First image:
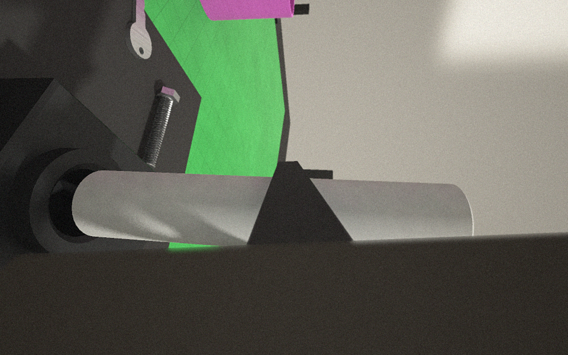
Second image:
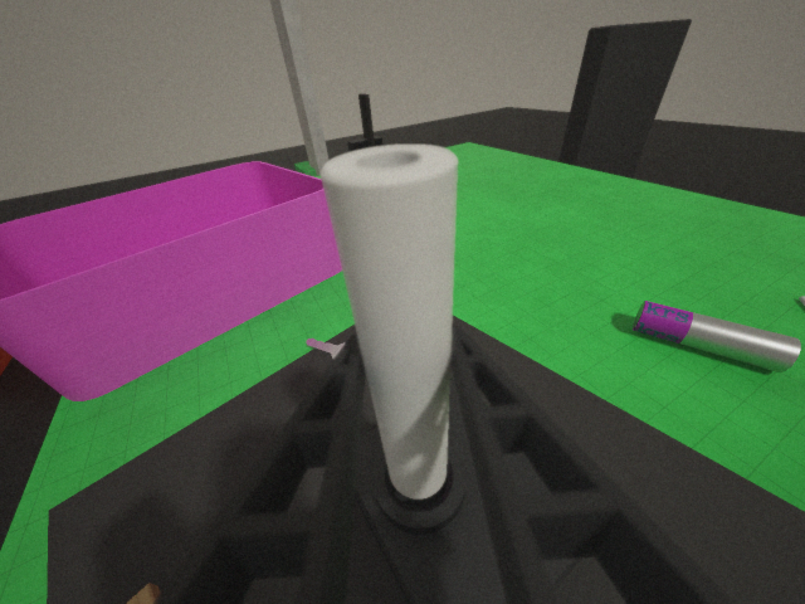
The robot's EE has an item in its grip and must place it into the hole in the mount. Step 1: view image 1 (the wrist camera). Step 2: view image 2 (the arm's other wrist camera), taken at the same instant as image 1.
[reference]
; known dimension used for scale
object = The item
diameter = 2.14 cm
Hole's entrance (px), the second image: (418, 473)
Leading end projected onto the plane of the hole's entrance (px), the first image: (88, 202)
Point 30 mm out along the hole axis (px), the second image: (415, 432)
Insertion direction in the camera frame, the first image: [-0.99, -0.04, 0.13]
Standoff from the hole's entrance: 5.2 mm
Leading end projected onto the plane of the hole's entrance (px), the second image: (418, 473)
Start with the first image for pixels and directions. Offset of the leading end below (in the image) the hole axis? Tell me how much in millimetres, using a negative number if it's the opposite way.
-0.2
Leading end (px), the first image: (102, 203)
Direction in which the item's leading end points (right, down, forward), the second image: [0.08, 0.77, 0.63]
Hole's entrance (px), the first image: (88, 202)
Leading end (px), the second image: (417, 467)
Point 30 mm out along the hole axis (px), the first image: (173, 207)
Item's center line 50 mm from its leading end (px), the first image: (251, 211)
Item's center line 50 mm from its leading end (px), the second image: (409, 383)
